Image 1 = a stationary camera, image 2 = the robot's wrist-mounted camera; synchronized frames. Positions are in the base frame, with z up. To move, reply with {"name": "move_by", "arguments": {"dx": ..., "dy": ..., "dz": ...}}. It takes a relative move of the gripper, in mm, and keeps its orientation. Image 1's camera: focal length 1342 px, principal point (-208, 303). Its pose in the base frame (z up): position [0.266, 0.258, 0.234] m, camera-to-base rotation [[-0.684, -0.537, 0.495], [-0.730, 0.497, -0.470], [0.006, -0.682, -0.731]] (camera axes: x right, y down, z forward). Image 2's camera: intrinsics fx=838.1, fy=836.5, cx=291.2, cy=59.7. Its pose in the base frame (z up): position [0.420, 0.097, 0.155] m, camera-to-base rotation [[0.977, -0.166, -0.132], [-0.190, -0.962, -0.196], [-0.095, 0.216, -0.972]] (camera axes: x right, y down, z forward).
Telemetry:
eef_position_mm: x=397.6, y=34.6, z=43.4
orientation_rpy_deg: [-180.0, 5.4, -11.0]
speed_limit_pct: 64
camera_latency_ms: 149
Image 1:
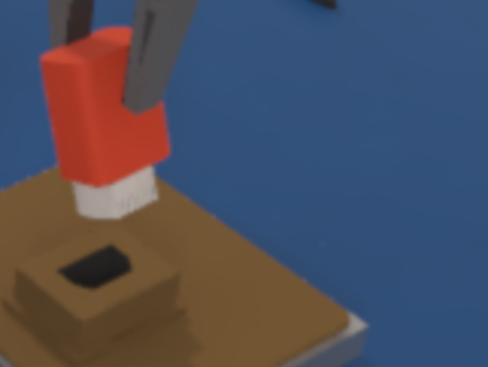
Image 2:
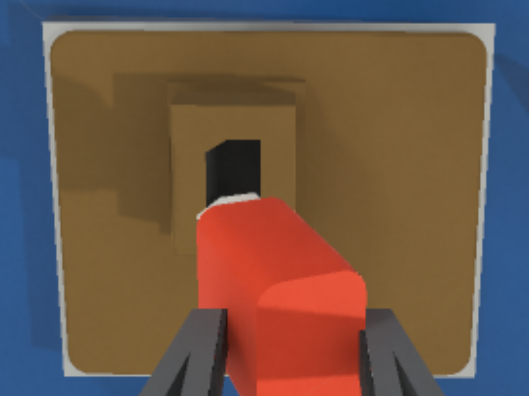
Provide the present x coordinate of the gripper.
397.6 mm
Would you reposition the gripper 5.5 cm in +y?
{"name": "move_by", "arguments": {"dx": 0.0, "dy": 55.0, "dz": 0.0}}
